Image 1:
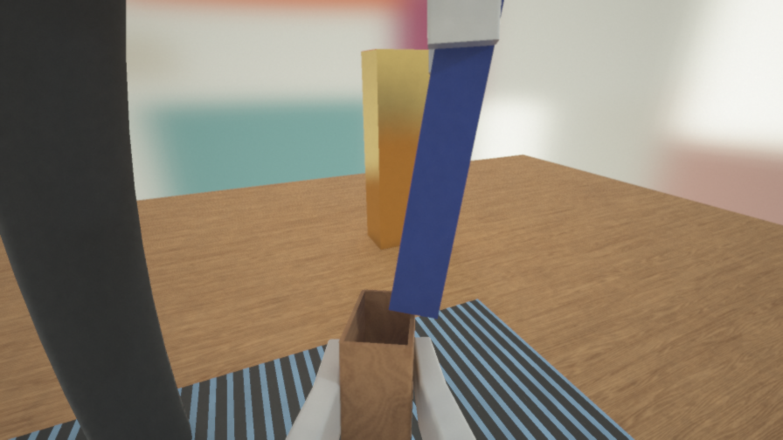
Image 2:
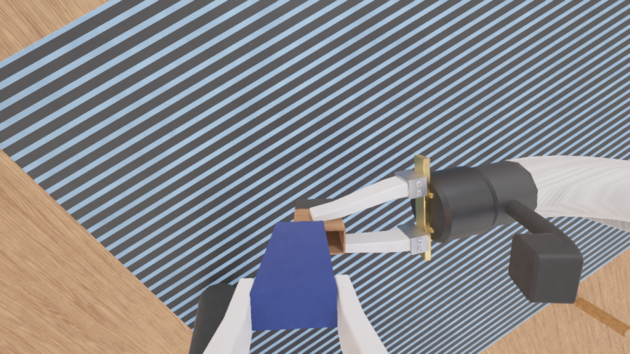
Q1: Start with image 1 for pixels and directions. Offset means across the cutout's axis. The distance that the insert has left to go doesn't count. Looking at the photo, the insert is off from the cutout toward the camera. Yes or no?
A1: No
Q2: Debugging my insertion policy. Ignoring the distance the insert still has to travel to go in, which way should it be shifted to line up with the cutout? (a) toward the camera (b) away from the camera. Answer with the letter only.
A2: a
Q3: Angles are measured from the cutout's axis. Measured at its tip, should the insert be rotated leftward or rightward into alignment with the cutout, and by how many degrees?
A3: Rightward, 8.7°
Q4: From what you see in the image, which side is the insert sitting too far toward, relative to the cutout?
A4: The right
